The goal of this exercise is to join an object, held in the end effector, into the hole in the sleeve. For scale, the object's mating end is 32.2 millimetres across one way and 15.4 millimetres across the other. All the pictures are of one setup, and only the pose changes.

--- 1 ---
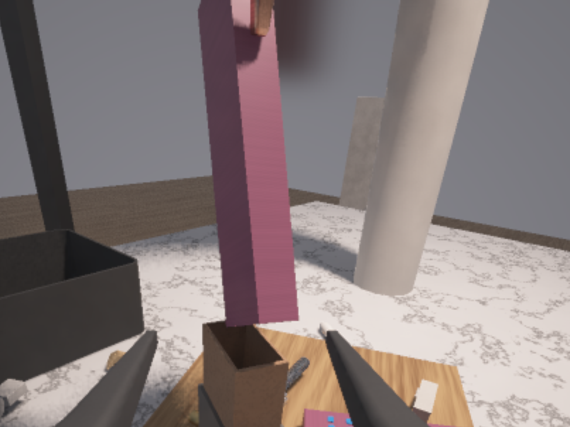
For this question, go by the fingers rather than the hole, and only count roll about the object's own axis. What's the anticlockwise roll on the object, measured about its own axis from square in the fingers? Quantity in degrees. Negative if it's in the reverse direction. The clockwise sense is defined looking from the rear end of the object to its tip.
-1

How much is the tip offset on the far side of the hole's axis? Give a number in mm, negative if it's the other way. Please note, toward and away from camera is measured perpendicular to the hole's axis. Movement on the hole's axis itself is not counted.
-4.1

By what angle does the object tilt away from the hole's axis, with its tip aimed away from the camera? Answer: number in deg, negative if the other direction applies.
-29

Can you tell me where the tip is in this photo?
(259, 324)

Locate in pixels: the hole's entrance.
(242, 340)

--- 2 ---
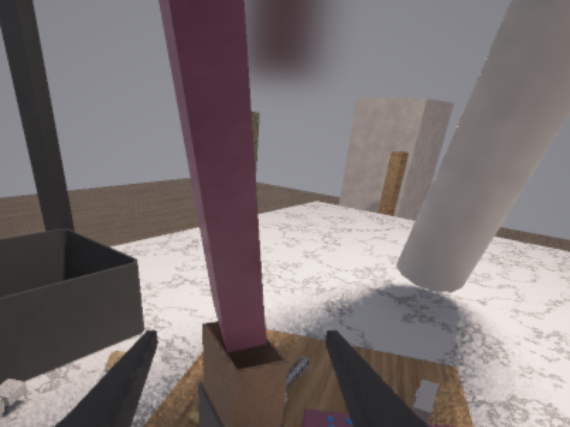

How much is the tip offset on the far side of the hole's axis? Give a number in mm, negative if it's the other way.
5.8

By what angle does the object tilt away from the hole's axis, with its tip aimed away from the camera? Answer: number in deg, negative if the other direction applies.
12

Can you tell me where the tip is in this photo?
(237, 322)

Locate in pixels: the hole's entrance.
(242, 340)

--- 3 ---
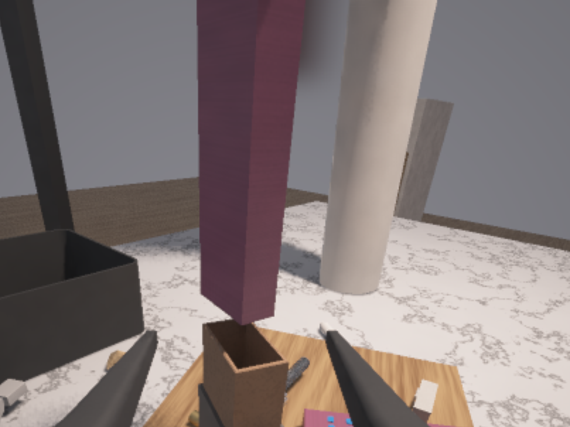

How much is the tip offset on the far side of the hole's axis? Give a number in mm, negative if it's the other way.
11.0

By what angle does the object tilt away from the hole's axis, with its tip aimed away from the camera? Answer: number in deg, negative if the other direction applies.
0

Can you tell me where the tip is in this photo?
(235, 304)

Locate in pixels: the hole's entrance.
(242, 340)

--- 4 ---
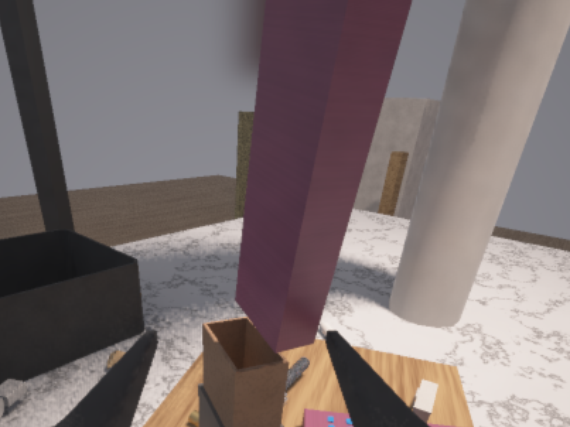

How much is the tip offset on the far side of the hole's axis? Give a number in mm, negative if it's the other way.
-7.9

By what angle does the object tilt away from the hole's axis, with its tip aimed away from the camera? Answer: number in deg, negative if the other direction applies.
8

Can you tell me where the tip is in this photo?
(272, 320)

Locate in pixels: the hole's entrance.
(242, 340)

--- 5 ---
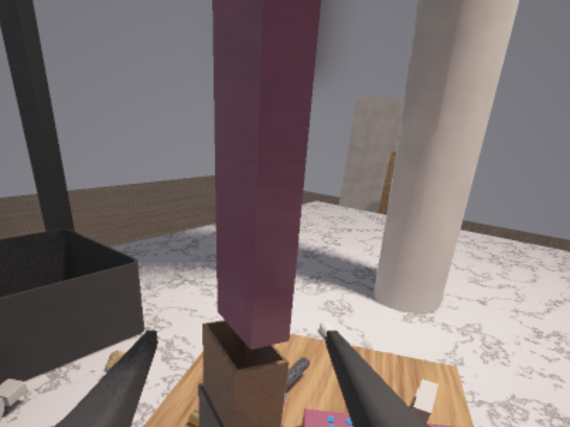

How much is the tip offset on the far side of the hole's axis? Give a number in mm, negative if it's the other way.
-2.4

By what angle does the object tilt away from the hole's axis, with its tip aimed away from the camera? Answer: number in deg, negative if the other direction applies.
-1

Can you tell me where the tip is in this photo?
(250, 325)

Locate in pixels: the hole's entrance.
(242, 340)

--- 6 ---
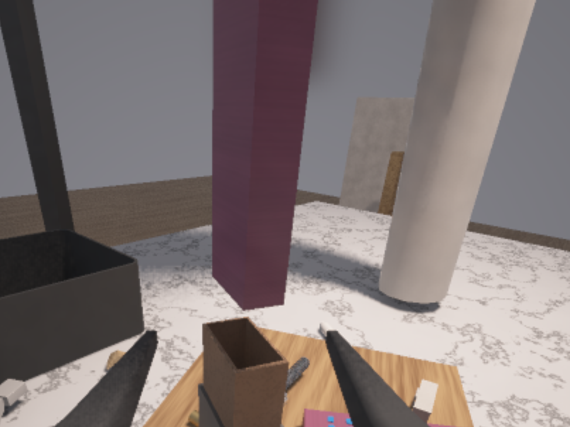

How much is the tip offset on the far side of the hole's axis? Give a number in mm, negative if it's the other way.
0.0

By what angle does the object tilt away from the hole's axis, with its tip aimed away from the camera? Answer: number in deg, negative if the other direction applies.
0

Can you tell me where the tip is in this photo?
(245, 289)

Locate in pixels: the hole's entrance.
(242, 340)

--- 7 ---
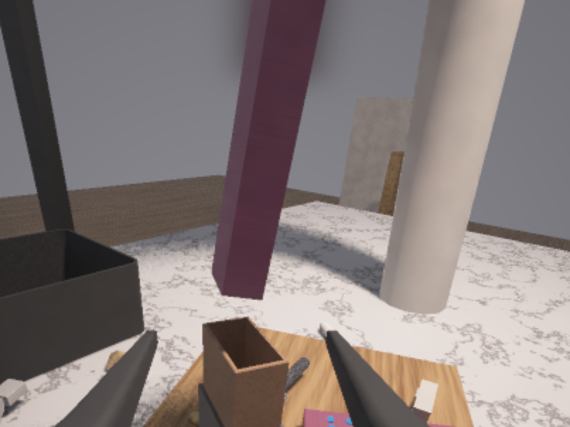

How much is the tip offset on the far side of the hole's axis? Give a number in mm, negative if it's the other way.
10.0

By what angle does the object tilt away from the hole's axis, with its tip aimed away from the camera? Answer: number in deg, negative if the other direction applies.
-8

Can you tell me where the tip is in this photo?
(234, 285)

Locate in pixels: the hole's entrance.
(242, 340)

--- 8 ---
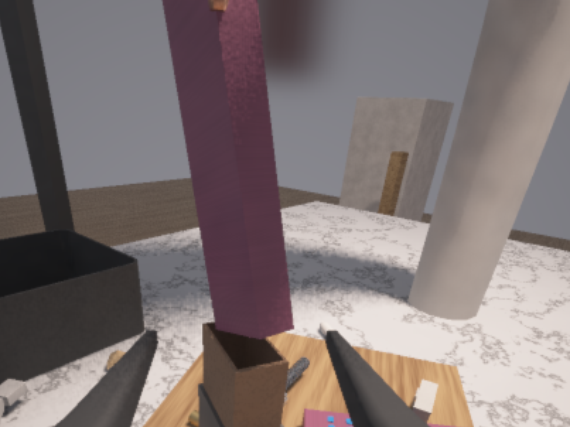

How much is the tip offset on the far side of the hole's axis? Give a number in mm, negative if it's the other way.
-0.6

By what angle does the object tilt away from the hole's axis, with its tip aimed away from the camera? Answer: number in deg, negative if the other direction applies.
-17

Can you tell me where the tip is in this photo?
(252, 329)

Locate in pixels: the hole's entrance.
(242, 340)
